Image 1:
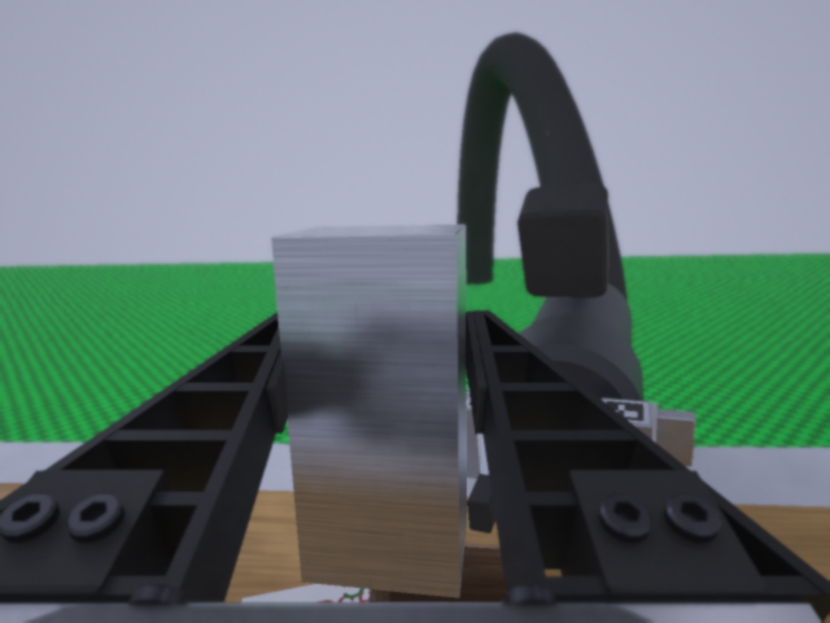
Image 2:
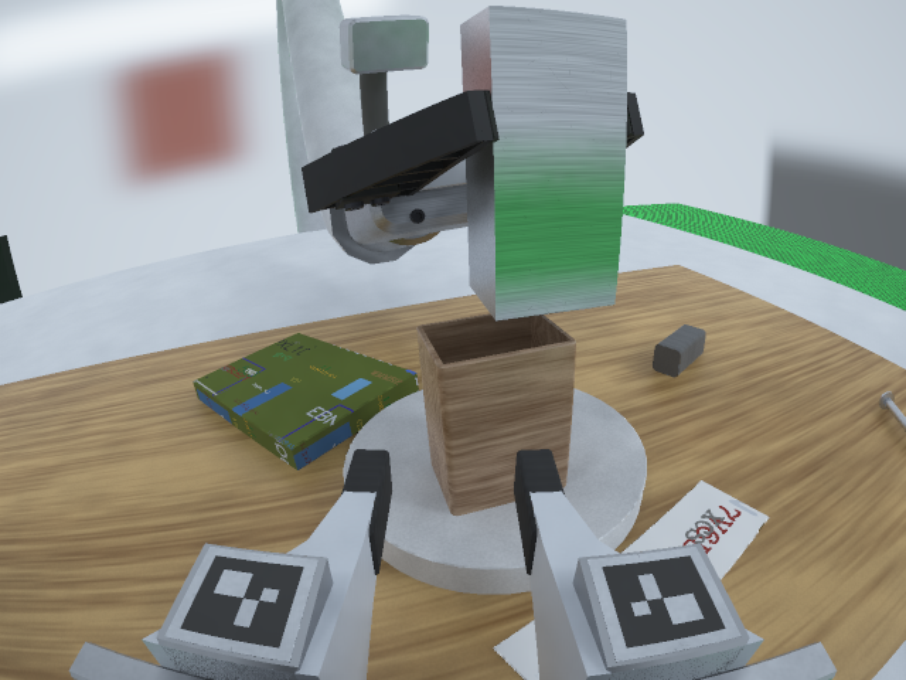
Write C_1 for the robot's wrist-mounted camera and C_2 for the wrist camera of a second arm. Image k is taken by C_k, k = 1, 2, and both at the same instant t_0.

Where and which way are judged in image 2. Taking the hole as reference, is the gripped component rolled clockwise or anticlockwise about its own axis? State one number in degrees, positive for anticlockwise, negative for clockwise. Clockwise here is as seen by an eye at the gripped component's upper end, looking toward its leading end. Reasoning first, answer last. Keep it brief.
Across its leading end, its midline runs from (481, 302) to (593, 288)
Matched to the hole, that would run from (482, 303) to (591, 288)
So it's rolled about 2° clockwise
Final answer: -2
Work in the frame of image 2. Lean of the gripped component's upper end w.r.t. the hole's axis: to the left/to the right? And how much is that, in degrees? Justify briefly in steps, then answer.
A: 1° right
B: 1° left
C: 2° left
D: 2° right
Leading end at (539, 295)
50 mm back along its center line: (542, 100)
If it were straight, that would be at (534, 101)
The difference has a component of 6.5 px to the right
At about 4.18 px/mm, that's 6.5 / 4.18 = 1.6 mm
Its upper end leans asin(1.6 / 50) = 2° that way, so its leading end points to the left
Final answer: D
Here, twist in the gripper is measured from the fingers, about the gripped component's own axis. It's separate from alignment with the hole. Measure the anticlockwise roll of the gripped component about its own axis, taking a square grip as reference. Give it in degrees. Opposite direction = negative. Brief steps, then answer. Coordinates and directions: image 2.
Across its leading end, its midline runs from (481, 302) to (593, 288)
Square in the fingers, that would run from (485, 306) to (588, 285)
So it's rolled about 9° clockwise
Final answer: -9
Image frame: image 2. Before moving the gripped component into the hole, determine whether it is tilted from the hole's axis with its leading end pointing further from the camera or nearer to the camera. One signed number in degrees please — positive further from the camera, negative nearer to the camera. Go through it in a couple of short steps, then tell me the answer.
If it were straight, the gripped component would be seen about 71° from end-on
It's seen about 68° from end-on
Its upper end leans 71 - 68 = 3° nearer to the camera, so its leading end points further from the camera
Final answer: 3
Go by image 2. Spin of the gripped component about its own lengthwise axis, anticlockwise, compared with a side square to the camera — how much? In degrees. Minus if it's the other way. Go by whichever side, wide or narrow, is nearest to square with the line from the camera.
23
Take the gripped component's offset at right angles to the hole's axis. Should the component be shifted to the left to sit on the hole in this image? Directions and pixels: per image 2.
Yes
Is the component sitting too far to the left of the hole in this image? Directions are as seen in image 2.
No
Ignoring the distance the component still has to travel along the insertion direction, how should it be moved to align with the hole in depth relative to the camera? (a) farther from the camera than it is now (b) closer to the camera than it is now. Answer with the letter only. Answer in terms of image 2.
b
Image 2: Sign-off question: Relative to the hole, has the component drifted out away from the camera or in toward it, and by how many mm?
Out away from the camera, 5.1 mm
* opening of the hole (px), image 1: (452, 586)
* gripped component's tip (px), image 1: (390, 551)
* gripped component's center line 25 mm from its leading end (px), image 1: (386, 447)
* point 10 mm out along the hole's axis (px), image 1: (452, 548)
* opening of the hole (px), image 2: (493, 333)
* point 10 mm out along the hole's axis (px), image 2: (491, 296)
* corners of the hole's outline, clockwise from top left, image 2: (421, 326), (531, 308), (571, 340), (443, 364)
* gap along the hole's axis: 8.5 mm
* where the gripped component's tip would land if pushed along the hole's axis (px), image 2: (539, 324)
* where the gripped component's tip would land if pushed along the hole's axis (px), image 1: (392, 582)
